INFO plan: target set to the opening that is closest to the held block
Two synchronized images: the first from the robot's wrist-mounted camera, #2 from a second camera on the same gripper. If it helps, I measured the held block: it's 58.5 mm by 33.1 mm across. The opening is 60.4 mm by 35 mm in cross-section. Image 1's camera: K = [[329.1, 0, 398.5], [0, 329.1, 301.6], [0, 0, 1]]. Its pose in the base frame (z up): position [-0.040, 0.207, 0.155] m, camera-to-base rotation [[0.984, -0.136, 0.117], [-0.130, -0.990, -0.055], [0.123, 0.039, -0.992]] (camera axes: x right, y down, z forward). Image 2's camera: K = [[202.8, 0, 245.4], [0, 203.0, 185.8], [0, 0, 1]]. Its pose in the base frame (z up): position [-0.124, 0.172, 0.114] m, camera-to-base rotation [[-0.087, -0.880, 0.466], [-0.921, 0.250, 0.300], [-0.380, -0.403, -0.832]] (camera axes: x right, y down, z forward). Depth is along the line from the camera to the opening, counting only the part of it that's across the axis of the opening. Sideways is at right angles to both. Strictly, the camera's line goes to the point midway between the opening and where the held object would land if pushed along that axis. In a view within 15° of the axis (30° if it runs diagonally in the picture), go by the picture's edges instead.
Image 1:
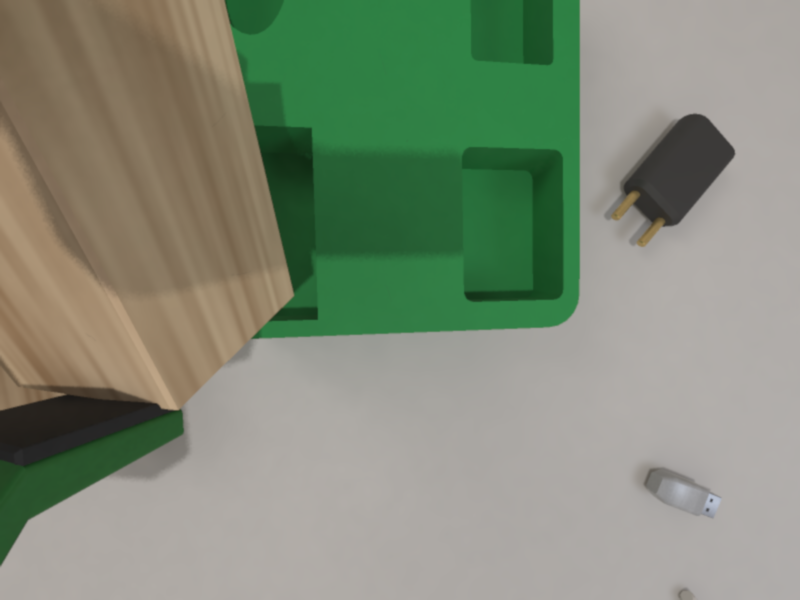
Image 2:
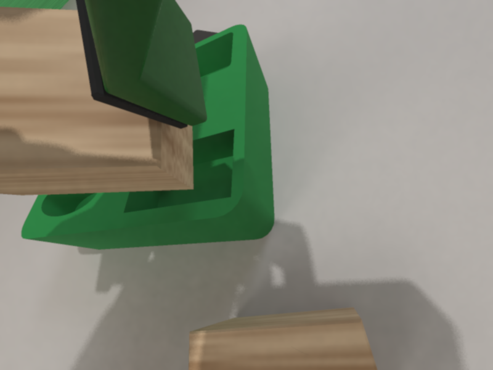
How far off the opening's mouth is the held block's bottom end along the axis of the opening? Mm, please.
29 mm
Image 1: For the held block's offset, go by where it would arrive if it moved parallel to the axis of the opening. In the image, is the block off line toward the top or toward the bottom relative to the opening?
Toward the top
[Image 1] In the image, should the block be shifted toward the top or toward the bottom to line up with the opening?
Toward the bottom
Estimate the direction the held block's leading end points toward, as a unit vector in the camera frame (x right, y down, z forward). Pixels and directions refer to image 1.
[0.21, -0.49, 0.85]
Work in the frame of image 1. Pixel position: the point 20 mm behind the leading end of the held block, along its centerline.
[116, 193]
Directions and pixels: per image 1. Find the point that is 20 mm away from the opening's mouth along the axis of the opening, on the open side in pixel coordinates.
[233, 209]
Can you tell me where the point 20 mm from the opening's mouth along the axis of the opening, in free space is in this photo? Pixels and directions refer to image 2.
[144, 149]
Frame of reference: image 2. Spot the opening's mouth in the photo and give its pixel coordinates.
[177, 172]
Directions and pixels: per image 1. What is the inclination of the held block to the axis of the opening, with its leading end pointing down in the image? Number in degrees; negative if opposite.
-27.1
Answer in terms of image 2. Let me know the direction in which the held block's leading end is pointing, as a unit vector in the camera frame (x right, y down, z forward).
[-0.09, 0.11, 0.99]
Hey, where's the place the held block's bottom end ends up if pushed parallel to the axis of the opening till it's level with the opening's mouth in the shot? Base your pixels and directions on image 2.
[166, 180]
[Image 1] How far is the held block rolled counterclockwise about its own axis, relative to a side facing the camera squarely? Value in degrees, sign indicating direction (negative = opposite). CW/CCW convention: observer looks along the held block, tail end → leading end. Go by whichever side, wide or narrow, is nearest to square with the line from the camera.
-8.5
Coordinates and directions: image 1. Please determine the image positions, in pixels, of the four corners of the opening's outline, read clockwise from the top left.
[192, 123], [311, 127], [318, 319], [201, 323]
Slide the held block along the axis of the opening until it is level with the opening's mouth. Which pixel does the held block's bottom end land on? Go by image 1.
[244, 206]
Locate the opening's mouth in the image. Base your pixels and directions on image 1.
[257, 224]
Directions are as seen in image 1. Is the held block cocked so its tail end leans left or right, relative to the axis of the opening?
left
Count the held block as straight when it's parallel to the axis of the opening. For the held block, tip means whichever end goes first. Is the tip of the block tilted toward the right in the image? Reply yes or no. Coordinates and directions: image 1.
yes
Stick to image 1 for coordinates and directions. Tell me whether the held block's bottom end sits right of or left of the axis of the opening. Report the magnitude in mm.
4 mm left
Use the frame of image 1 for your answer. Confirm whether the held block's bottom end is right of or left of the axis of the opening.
left
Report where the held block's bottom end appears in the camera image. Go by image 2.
[113, 148]
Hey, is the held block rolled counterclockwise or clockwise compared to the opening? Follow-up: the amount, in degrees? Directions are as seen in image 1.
0.6° counterclockwise
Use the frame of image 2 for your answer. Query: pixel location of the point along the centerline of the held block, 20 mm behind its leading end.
[73, 126]
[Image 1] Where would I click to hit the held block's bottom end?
[200, 174]
